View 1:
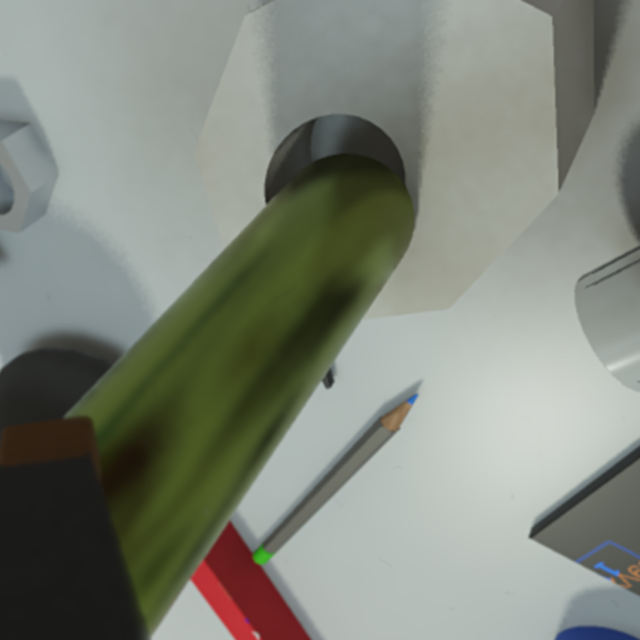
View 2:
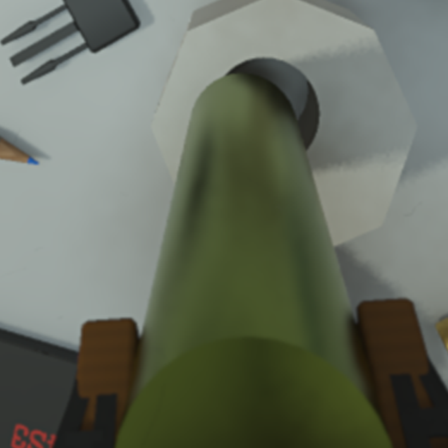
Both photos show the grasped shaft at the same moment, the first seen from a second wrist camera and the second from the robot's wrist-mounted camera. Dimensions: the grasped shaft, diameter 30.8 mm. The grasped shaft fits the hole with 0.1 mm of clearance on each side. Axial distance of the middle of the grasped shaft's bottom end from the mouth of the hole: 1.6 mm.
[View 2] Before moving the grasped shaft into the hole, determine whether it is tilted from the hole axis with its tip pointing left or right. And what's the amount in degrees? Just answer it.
Right, 1°
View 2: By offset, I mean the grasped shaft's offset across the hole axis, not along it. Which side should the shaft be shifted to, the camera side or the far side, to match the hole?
The camera side, 3 mm.
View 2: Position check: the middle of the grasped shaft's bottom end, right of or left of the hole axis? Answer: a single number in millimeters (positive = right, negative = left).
-7
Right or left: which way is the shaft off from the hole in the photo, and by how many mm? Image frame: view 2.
Left, 7 mm
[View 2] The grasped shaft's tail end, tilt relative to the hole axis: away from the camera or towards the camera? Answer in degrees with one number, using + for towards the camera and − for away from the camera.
0
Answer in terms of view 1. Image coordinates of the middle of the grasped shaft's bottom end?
(340, 226)
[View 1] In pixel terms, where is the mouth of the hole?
(330, 191)
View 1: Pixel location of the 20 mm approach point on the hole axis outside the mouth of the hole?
(295, 231)
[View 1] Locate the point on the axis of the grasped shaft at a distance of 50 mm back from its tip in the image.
(243, 347)
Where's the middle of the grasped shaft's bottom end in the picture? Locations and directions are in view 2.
(243, 128)
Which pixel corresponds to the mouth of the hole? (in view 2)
(265, 112)
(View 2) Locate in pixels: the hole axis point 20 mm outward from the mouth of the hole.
(269, 134)
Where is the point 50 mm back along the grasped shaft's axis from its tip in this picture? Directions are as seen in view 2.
(245, 197)
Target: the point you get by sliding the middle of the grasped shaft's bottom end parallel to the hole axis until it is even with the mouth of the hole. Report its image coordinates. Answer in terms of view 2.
(243, 126)
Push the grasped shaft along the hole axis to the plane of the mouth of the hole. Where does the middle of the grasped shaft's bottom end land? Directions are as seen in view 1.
(343, 223)
